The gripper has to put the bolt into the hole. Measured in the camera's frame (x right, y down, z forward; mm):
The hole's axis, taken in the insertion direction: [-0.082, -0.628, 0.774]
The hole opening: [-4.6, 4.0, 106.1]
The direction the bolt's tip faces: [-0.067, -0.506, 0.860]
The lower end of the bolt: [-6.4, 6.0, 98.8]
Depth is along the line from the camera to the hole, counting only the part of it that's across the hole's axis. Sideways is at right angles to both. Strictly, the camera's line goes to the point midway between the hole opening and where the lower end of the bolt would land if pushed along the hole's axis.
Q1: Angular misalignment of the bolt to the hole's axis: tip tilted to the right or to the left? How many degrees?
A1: 1° right
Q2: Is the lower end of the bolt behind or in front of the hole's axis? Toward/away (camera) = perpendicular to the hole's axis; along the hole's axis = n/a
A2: In front
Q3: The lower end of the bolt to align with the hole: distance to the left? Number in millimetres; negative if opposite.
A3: -2
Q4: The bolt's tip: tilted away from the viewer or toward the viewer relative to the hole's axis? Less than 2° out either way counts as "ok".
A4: Away
